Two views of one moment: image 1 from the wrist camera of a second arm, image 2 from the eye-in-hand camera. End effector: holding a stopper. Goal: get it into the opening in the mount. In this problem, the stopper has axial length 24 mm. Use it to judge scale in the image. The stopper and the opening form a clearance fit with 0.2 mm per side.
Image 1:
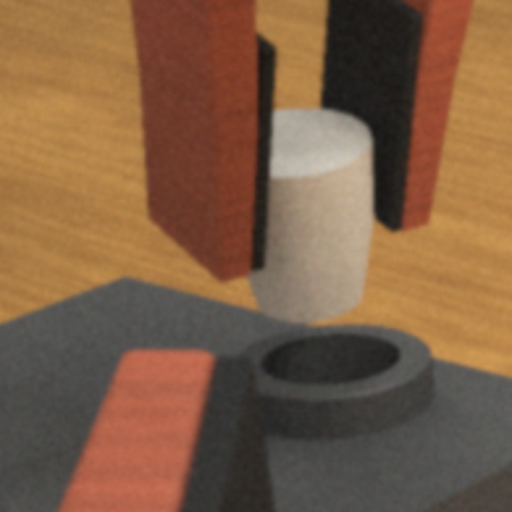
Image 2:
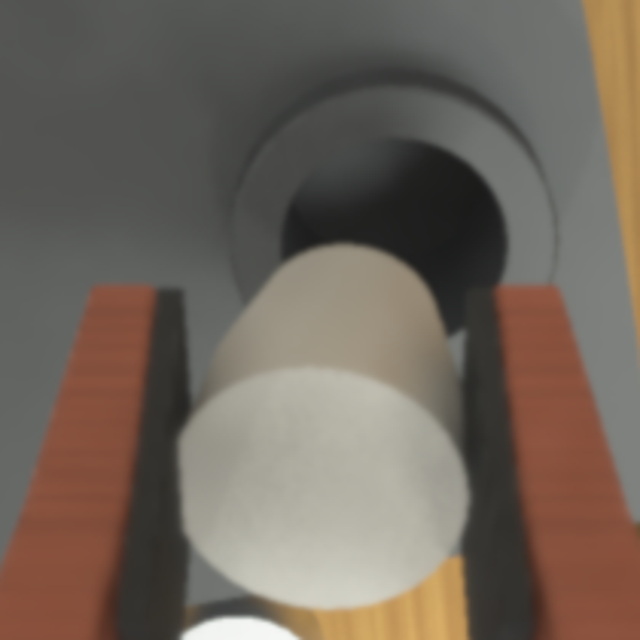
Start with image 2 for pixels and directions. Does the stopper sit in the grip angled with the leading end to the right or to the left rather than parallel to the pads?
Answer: Right
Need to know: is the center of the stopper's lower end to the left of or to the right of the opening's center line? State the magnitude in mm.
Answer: Left, 4.5 mm
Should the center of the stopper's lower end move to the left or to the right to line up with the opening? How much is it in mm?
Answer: Right, 4.5 mm
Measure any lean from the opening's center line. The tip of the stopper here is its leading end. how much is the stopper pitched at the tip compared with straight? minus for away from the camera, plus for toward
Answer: +7°
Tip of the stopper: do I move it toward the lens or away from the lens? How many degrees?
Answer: Away from the lens, 7°
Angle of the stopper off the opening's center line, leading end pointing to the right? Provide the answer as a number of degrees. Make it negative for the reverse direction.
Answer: 6
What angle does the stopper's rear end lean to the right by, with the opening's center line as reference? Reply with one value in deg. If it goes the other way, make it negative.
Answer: -6
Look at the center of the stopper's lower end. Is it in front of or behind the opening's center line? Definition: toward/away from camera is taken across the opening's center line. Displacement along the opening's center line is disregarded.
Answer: Behind
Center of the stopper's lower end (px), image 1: (309, 296)
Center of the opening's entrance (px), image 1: (331, 358)
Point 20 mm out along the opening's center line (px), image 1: (318, 227)
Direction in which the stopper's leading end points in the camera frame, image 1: [0.03, 0.80, 0.60]
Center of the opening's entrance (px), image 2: (394, 247)
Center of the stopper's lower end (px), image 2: (347, 325)
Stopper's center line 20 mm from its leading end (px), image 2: (323, 464)
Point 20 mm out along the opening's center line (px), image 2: (404, 335)
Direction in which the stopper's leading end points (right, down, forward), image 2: [0.13, -0.57, 0.81]
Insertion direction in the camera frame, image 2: [0.03, -0.46, 0.89]
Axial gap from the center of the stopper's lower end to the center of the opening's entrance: 11.5 mm
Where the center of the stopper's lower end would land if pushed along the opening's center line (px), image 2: (346, 276)
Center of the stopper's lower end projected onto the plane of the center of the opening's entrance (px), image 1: (316, 371)
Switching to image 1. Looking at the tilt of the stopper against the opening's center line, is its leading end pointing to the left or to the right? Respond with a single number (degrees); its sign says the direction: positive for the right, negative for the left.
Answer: 1
